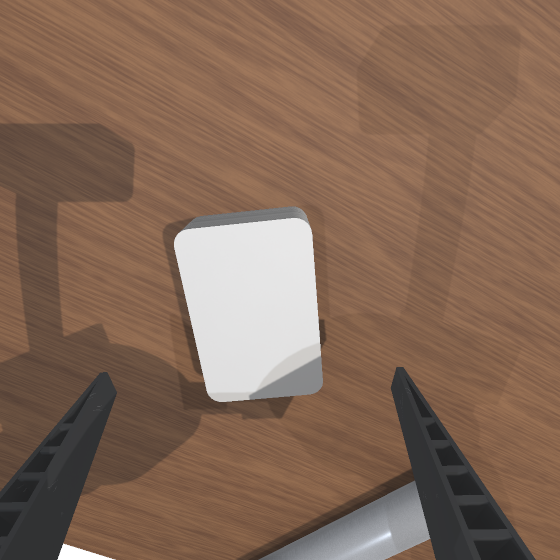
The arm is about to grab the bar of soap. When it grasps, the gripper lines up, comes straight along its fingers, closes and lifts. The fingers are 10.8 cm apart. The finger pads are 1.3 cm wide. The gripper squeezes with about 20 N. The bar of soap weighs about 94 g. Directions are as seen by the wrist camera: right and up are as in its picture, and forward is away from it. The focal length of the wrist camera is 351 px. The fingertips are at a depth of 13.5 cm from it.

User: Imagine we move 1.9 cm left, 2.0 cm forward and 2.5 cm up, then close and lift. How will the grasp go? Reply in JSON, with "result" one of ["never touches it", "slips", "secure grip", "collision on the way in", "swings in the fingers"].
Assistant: {"result": "secure grip"}

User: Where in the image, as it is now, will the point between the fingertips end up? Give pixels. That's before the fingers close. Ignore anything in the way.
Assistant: (213, 311)

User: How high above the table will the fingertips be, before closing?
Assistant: 2.2 cm
